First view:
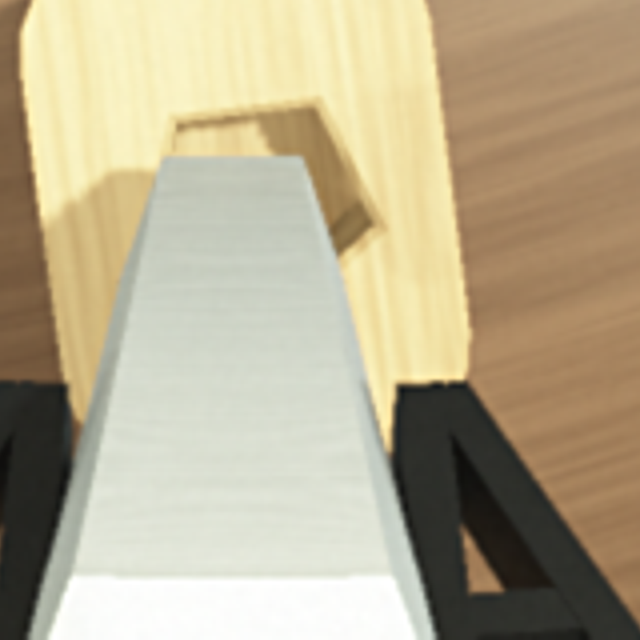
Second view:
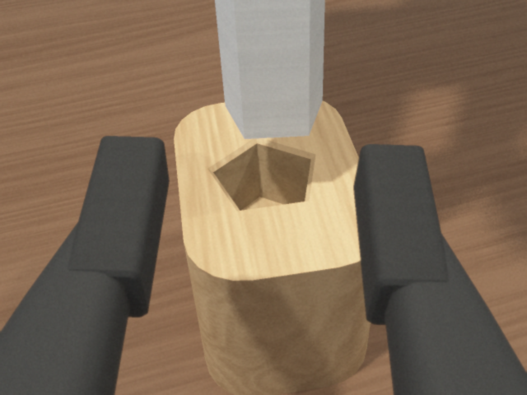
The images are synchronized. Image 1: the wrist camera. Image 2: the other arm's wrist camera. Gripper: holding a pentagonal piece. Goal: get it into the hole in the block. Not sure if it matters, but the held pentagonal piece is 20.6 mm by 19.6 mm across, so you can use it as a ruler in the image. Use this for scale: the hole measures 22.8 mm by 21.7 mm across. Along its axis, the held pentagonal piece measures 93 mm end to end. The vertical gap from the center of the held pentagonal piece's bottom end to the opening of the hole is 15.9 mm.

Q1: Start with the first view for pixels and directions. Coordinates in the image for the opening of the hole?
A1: (258, 207)

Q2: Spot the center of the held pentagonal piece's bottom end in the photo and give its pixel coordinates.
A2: (232, 246)

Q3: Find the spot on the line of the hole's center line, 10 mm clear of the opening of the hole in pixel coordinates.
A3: (259, 225)

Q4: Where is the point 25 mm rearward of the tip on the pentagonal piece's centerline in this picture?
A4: (232, 321)

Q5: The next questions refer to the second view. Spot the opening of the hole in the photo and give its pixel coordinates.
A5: (265, 173)

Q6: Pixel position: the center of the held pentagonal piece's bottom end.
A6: (274, 112)

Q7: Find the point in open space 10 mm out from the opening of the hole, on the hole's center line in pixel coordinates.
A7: (263, 138)

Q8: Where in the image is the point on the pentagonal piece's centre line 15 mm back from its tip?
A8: (272, 46)

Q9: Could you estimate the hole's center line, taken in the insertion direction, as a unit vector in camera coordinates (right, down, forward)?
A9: [0.03, 0.72, 0.70]

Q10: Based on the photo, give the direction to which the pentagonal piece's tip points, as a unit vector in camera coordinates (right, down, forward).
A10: [0.04, 0.74, 0.67]

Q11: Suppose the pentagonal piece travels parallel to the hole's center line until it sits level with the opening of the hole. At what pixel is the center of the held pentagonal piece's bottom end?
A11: (276, 170)

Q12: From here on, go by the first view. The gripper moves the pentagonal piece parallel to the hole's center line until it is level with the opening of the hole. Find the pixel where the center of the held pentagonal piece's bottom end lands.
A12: (233, 215)

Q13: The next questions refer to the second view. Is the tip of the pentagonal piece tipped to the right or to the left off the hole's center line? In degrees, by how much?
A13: Right, 0.5 degrees

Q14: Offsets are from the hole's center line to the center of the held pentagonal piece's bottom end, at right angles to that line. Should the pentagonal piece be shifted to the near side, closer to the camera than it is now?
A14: Yes

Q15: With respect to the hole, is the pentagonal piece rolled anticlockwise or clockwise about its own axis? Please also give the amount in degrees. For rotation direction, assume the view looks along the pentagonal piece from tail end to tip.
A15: Clockwise, 7.3 degrees

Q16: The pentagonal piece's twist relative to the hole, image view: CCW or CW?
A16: CW

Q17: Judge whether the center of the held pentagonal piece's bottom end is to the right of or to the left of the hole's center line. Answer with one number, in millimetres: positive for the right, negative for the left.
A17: +3

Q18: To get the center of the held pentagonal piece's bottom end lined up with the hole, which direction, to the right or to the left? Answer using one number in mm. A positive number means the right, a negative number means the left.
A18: -3

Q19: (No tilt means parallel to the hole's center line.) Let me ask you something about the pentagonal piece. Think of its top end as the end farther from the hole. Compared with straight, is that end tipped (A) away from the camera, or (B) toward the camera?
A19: A

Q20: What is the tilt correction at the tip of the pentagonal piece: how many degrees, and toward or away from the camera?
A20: 2.3° away from the camera

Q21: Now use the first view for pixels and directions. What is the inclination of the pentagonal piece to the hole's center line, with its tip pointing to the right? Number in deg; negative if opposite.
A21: -0.4

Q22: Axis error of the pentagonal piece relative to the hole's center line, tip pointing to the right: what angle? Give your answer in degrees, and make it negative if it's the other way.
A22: -0.4
